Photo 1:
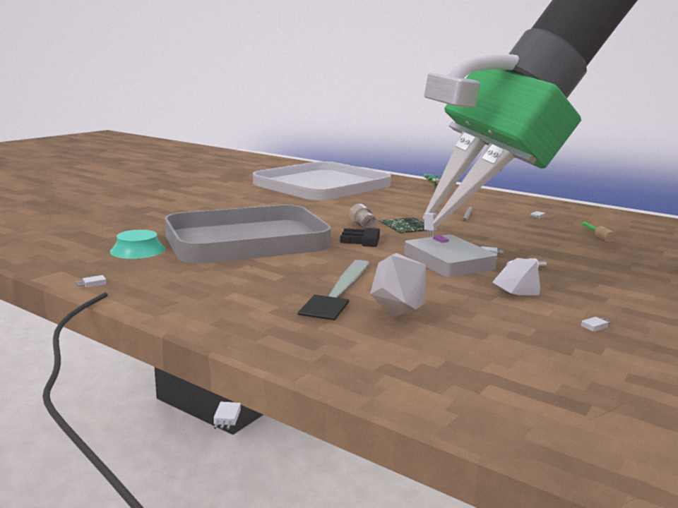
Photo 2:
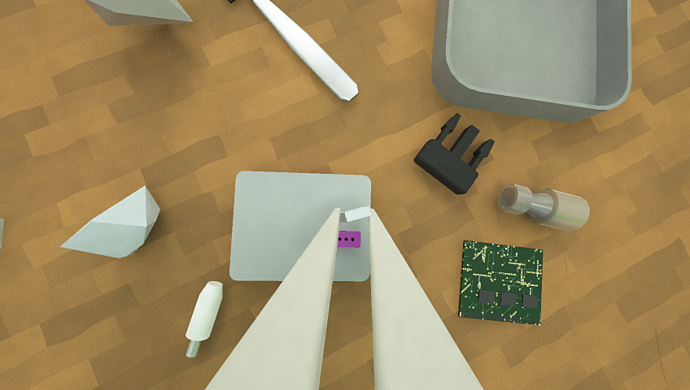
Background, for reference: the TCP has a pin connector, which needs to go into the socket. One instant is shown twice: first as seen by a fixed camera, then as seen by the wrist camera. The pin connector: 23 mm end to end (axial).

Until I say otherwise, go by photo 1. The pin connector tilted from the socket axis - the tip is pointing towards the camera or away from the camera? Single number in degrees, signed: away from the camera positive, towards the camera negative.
-6

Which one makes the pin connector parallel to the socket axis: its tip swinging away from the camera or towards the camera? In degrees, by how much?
away, 6°

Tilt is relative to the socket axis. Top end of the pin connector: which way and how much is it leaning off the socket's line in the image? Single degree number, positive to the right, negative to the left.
-5°

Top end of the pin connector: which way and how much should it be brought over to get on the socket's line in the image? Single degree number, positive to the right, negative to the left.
5°

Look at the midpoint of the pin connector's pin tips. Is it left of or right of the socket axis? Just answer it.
left

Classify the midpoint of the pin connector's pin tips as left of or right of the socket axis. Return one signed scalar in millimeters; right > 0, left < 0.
-10.4

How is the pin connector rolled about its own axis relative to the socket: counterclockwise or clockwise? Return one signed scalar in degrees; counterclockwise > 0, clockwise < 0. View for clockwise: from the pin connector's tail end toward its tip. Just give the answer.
16

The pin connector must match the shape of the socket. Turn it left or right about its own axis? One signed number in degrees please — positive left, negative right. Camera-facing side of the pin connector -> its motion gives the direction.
16

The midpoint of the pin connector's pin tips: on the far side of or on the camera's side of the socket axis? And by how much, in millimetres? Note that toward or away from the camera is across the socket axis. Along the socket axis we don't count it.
camera's side, 7.9 mm

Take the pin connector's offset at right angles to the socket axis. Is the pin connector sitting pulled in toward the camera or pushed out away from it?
Pulled in toward the camera, 7.9 mm.

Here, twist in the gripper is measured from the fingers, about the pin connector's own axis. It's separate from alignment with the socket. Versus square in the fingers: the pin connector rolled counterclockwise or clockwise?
counterclockwise
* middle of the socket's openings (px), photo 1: (440, 237)
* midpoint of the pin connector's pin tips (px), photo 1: (430, 236)
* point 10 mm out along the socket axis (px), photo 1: (441, 227)
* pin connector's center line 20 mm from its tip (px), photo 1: (430, 216)
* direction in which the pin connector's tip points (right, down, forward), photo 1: [0.04, 0.98, 0.21]
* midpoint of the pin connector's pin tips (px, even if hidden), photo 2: (347, 215)
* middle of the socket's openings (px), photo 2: (346, 239)
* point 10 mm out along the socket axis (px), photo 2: (347, 241)
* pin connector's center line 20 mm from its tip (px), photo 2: (356, 214)
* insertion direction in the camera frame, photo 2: [-0.07, 0.10, 0.99]
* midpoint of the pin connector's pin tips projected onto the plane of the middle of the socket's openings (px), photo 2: (346, 215)
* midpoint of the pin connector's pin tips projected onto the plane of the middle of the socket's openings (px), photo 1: (430, 239)
